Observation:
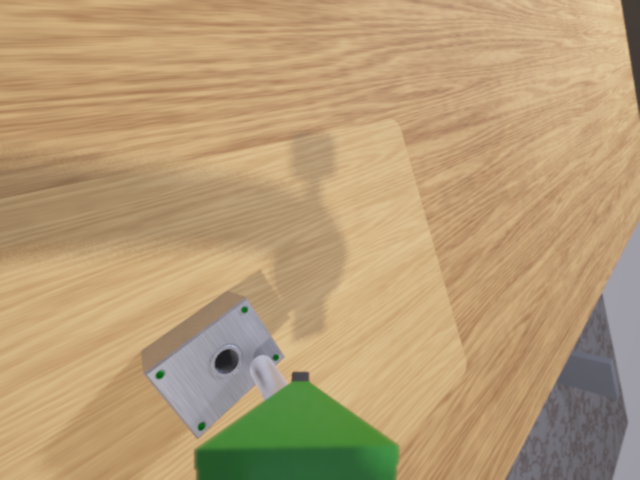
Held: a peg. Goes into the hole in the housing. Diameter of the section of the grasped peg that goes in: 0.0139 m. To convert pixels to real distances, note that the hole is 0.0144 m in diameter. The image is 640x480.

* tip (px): (261, 366)
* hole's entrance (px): (226, 361)
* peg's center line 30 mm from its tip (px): (274, 389)
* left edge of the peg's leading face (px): (249, 368)
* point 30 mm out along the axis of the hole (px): (243, 379)
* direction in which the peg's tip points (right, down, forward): [-0.42, 0.01, 0.91]
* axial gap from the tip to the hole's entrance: 7.9 mm
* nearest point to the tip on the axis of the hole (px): (230, 365)
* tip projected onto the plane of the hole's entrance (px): (256, 362)
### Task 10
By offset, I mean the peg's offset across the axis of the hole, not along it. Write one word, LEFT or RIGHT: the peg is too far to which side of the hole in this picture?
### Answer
RIGHT
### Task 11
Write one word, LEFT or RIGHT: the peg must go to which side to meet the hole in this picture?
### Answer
LEFT
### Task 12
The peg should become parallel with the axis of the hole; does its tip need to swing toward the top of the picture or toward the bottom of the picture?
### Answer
down
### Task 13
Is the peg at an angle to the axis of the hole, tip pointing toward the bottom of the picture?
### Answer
no
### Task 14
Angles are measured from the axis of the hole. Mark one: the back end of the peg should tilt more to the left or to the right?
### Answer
right
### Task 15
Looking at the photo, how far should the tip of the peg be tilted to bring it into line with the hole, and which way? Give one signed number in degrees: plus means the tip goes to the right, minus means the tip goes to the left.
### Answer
-9°
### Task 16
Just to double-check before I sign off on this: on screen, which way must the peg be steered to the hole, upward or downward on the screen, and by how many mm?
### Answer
Upward, 4.4 mm
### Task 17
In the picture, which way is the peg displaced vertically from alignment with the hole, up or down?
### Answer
Down
